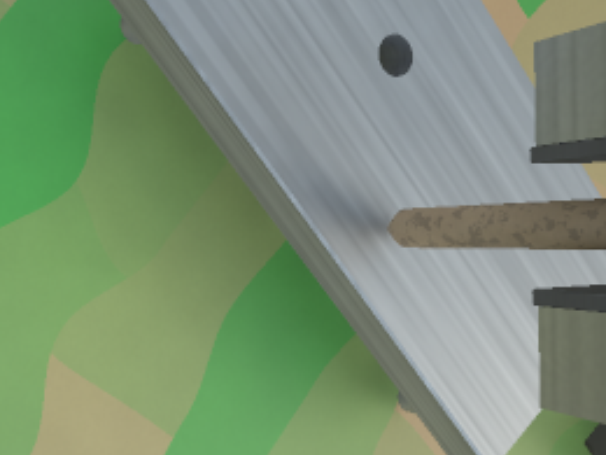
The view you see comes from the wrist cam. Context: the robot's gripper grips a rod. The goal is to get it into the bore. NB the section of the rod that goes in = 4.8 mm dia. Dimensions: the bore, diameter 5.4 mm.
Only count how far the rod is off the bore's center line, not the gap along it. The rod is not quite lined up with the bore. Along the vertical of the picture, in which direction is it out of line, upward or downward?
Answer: Downward

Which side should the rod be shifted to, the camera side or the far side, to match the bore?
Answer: The far side, 4.3 mm.
